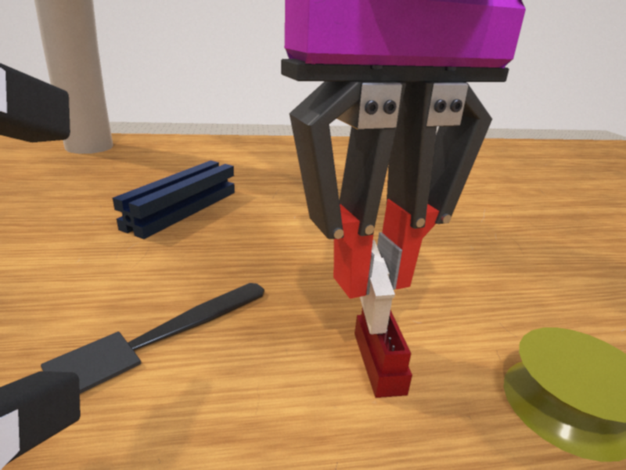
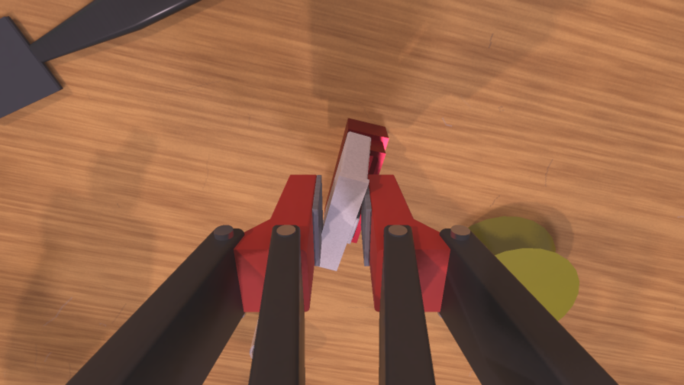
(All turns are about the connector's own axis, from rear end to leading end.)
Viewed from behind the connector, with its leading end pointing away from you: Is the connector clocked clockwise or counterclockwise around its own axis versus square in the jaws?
clockwise
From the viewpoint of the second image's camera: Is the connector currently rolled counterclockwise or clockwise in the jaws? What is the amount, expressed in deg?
clockwise, 14 degrees
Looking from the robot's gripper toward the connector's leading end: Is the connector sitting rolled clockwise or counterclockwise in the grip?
clockwise
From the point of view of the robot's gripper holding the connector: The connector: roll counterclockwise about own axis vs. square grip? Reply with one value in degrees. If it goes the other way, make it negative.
-14
